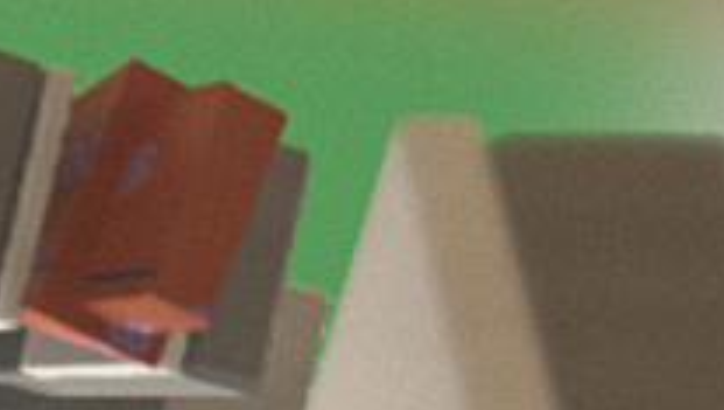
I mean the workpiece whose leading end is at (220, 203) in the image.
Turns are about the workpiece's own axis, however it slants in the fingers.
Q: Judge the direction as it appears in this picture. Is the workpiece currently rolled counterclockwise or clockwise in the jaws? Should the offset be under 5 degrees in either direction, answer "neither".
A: Clockwise
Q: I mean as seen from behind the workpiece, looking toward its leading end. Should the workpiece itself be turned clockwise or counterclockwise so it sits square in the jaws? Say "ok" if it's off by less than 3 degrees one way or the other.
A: Clockwise
